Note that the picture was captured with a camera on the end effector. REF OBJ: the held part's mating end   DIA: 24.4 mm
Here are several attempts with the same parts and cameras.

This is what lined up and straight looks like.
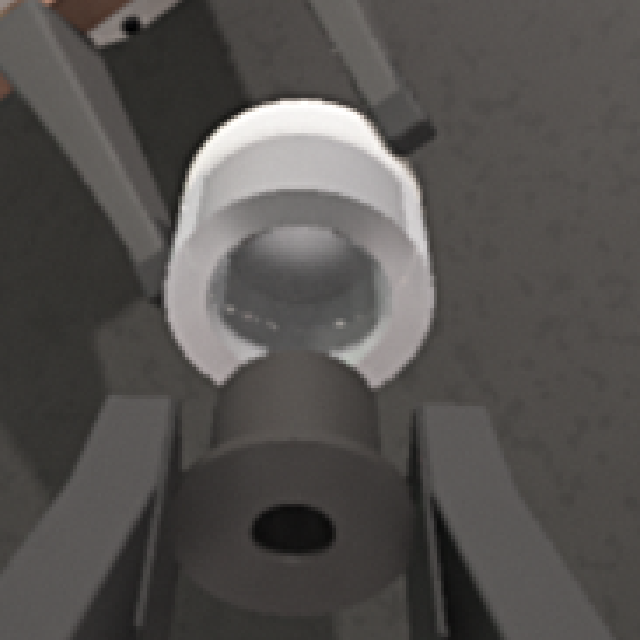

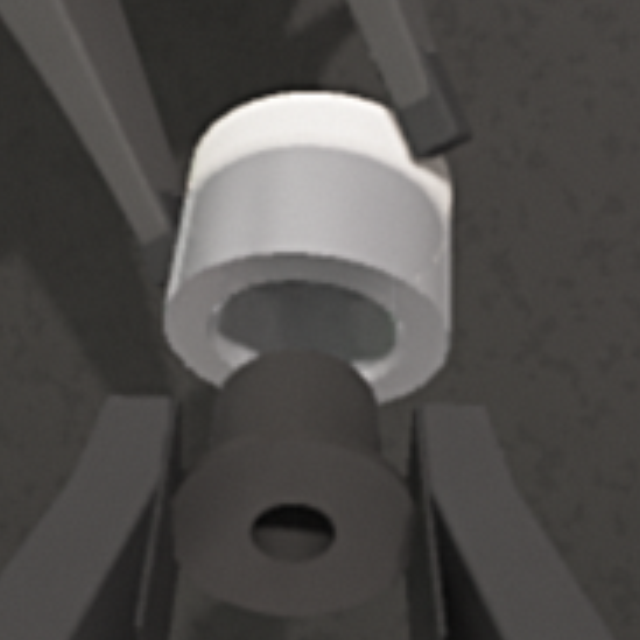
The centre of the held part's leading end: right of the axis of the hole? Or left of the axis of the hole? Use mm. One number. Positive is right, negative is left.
-0.3
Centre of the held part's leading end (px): (296, 413)
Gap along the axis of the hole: 15.1 mm

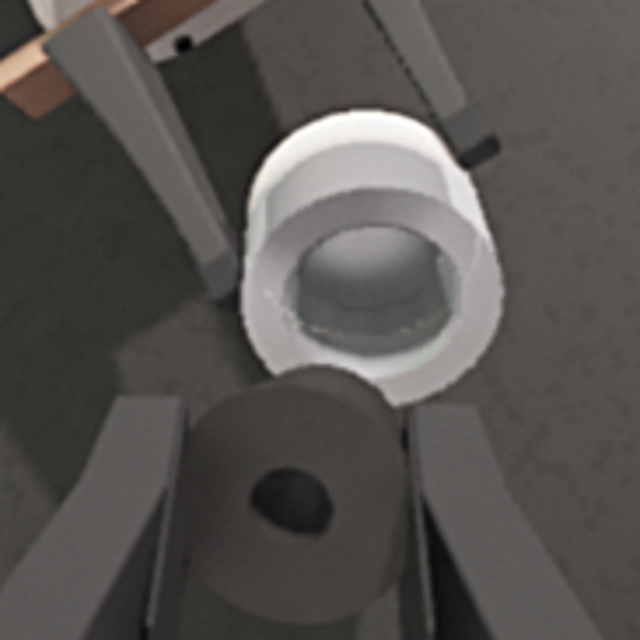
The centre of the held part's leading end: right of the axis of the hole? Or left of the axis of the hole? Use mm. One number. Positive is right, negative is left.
-10.0
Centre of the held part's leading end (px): (322, 441)
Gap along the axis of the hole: 32.8 mm

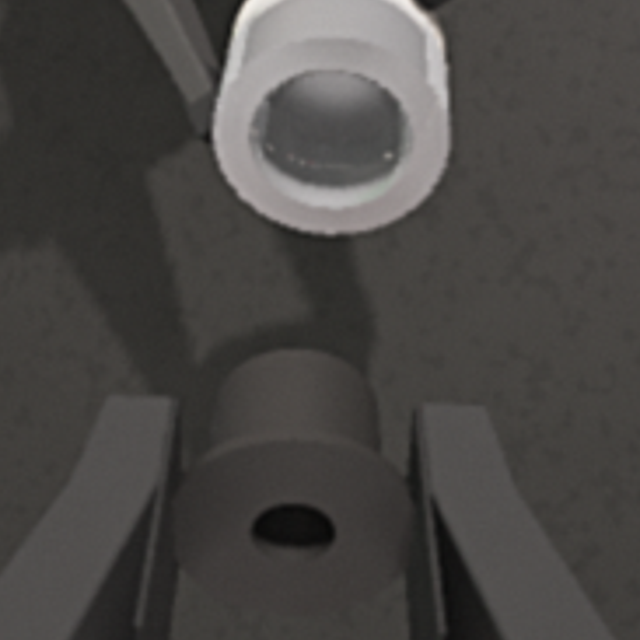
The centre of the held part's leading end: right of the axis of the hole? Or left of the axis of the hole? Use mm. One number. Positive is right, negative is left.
-2.0
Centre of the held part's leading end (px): (296, 413)
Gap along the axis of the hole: 66.3 mm

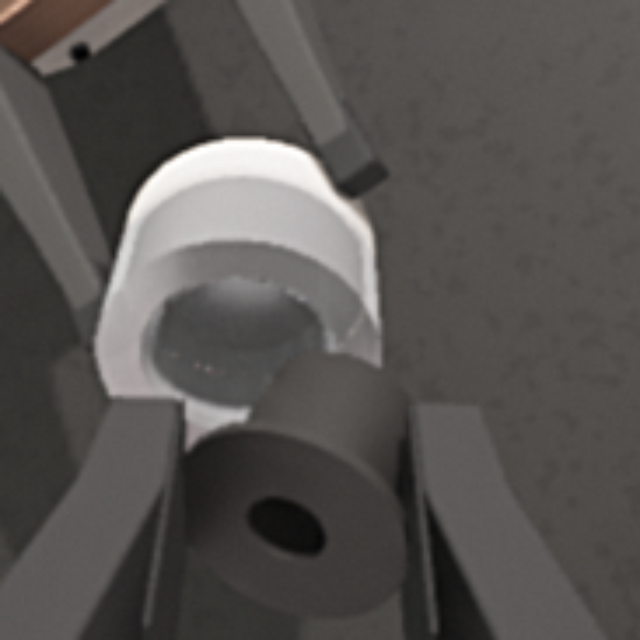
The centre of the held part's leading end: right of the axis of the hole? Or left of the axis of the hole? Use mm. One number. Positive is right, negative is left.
16.1
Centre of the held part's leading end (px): (341, 418)
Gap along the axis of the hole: 14.7 mm

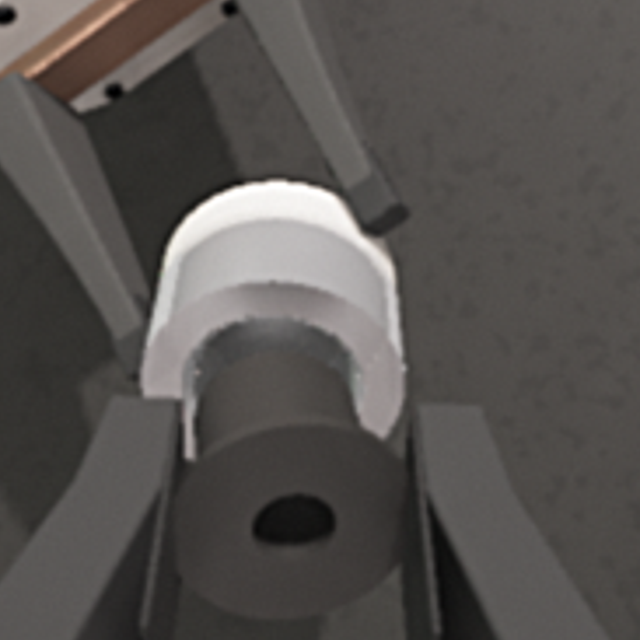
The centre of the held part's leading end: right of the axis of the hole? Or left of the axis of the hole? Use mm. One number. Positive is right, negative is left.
0.6
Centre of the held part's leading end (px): (275, 420)
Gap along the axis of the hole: 22.6 mm

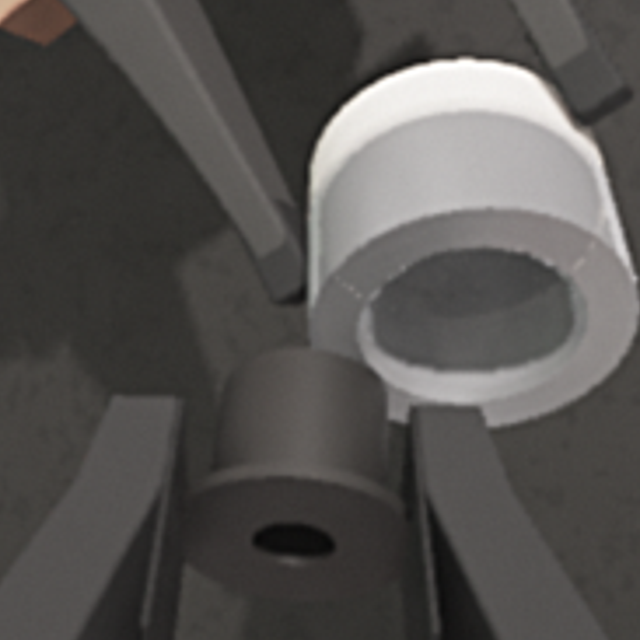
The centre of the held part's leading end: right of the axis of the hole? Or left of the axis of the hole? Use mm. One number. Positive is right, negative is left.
-24.2
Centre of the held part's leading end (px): (305, 400)
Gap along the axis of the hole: 1.2 mm
